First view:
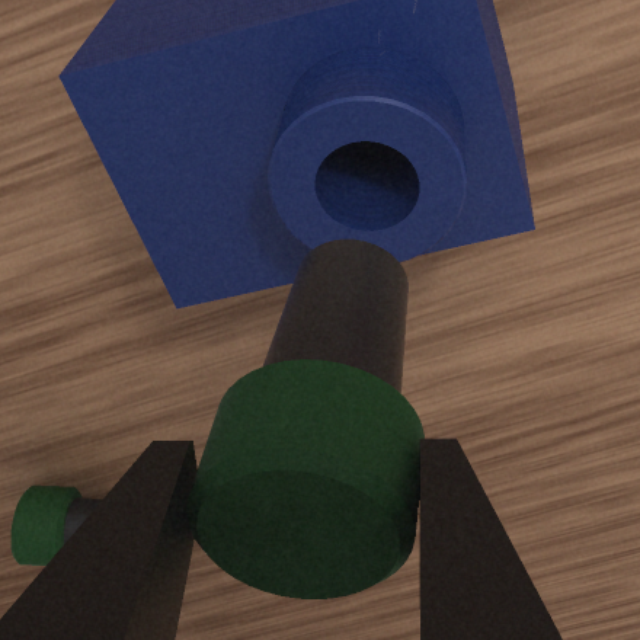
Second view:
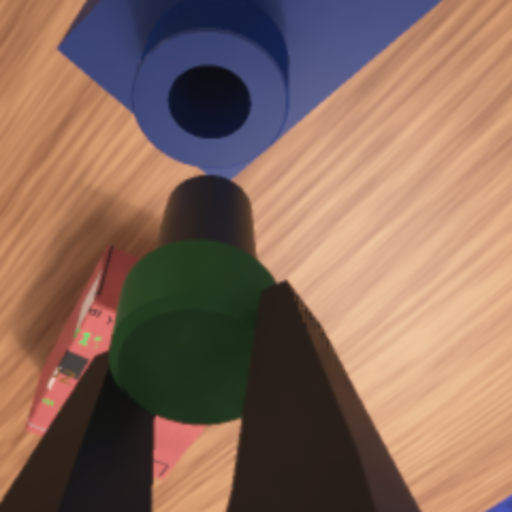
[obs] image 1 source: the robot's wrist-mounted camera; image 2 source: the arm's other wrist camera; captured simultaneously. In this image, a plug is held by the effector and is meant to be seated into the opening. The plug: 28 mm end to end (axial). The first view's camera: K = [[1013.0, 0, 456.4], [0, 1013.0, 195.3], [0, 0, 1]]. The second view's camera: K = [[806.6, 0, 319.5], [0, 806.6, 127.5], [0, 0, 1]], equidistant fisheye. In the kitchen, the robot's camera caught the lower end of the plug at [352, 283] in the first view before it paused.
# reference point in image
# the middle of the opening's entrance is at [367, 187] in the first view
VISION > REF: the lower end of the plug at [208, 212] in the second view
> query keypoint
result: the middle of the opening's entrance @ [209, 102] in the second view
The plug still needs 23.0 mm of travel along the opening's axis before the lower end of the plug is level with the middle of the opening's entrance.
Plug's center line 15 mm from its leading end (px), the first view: [327, 401]
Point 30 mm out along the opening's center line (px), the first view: [347, 359]
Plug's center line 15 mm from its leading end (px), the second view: [202, 286]
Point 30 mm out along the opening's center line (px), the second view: [189, 228]
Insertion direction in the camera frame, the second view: [-0.04, -0.49, 0.87]
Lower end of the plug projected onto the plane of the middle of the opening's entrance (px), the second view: [220, 120]
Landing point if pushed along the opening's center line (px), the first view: [367, 162]
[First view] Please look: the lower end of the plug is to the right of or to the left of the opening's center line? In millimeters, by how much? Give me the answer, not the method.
0.4 mm left
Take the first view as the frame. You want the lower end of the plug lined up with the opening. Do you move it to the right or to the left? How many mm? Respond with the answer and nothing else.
0.4 mm right
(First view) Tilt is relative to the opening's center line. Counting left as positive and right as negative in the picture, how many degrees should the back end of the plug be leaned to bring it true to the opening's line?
-3°
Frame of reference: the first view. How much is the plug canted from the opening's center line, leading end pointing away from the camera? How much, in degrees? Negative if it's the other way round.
-4
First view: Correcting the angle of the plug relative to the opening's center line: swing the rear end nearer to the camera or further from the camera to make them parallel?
Nearer
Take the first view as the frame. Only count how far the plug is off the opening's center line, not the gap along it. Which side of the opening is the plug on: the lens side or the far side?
the lens side
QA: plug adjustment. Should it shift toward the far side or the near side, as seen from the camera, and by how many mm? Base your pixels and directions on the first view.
Far side, 3.2 mm
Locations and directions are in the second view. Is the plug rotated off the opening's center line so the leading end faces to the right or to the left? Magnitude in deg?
1° left
